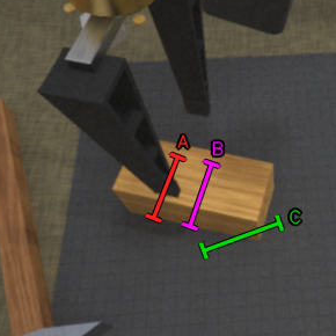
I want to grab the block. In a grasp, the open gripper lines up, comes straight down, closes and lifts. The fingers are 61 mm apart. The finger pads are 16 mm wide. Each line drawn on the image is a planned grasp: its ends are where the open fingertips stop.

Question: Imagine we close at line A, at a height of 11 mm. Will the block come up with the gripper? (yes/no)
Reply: yes
